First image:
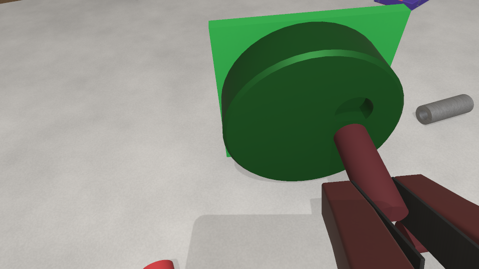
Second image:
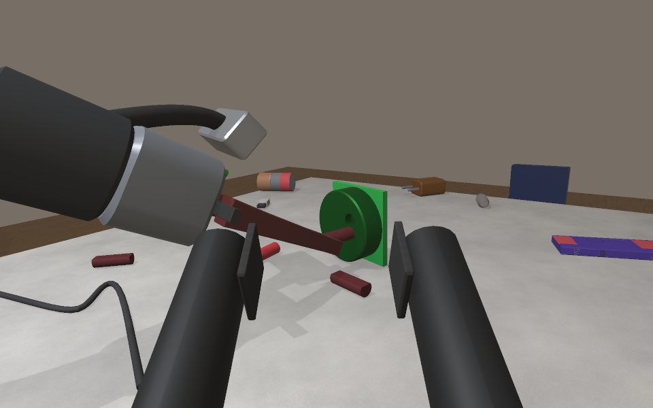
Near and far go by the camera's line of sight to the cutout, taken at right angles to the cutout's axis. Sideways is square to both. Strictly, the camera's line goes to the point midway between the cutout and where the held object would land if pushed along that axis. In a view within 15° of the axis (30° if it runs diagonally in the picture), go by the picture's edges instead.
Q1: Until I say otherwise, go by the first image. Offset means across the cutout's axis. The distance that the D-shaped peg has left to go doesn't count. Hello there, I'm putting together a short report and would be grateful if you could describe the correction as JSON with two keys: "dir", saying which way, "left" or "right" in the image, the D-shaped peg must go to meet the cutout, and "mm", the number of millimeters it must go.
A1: {"dir": "right", "mm": 4.8}

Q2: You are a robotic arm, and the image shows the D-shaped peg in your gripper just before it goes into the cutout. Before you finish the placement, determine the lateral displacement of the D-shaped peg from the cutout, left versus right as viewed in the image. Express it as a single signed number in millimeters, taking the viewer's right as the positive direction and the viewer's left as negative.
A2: -4.8 mm

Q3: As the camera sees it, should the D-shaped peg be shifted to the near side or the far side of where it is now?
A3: the near side

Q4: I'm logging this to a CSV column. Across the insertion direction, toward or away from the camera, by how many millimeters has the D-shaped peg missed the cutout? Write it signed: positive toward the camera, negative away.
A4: -10.0
